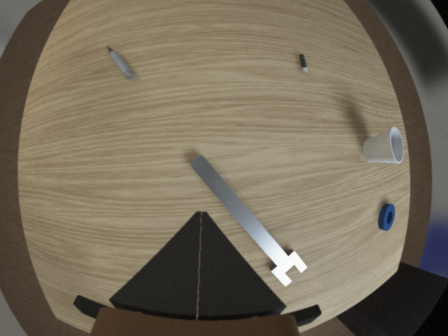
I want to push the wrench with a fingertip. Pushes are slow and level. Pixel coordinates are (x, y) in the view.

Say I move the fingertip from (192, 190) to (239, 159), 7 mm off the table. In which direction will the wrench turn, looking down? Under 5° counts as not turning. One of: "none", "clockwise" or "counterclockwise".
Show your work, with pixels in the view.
In the view, it goes mostly right.
The center of mass is at (258, 233).
The push's line passes above the center of mass.
Pushing right, above the center of mass, turns it clockwise.
Answer: clockwise
